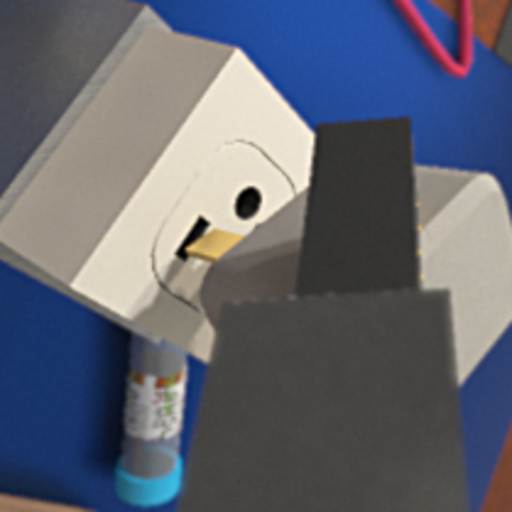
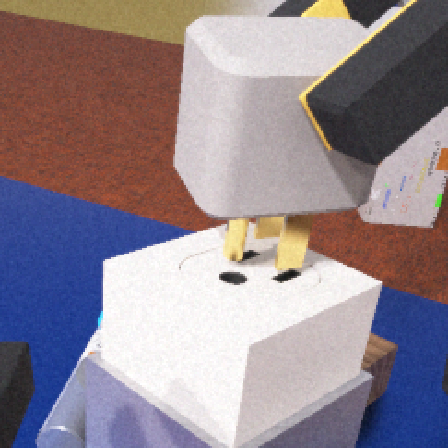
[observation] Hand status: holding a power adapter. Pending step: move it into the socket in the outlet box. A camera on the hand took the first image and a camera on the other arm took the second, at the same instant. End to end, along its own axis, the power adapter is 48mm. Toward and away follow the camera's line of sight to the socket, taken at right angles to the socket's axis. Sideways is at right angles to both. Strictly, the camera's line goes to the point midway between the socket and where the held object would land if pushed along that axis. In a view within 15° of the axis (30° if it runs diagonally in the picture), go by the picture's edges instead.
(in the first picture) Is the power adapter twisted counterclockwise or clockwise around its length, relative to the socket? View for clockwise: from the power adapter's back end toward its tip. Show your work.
Across its tip, its midline runs from (202, 281) to (268, 228)
Matched to the socket, that would run from (213, 294) to (258, 214)
So it's rolled about 26° clockwise
=> Clockwise
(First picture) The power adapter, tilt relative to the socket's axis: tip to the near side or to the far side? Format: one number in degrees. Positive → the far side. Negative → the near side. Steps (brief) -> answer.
If it were straight, the power adapter would be seen about 45° from end-on
It's seen about 39° from end-on
Its back end leans 45 - 39 = 6° to the near side, so its tip points to the far side
=> 6
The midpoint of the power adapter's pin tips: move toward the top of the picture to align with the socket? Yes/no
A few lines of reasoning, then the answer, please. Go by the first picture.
Tip at (236, 254), socket at (230, 230)
Gap along the axis ≈ 2.8 mm
Pushed straight in, it lands at (226, 249)
Its miss has a component of 18.7 px toward the bottom of the picture
Scale that way ≈ 5.62 px/mm
Offset = 18.7 / 5.62 = 3.3 mm
=> Yes
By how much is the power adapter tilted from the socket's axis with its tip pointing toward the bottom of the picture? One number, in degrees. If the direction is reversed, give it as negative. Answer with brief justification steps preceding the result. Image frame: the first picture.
Tip at (236, 254)
30 mm back along its center line: (358, 287)
If it were straight, that would be at (361, 315)
The difference has a component of 23.9 px toward the top of the picture
At about 6.57 px/mm, that's 23.9 / 6.57 = 3.6 mm
Its back end leans asin(3.6 / 30) = 7° that way, so its tip points toward the bottom of the picture
=> 7
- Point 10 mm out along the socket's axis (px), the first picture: (267, 247)
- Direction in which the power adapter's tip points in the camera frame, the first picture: [-0.75, -0.13, 0.65]
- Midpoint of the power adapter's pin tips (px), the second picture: (256, 254)
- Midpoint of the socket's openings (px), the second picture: (251, 271)
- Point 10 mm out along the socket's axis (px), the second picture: (257, 230)
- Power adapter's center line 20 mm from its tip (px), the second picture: (271, 174)
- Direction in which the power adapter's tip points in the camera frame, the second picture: [-0.11, 0.74, 0.67]
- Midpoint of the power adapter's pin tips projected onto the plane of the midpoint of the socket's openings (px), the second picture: (254, 265)
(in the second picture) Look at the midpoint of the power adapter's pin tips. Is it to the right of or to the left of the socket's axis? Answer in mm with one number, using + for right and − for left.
0.6
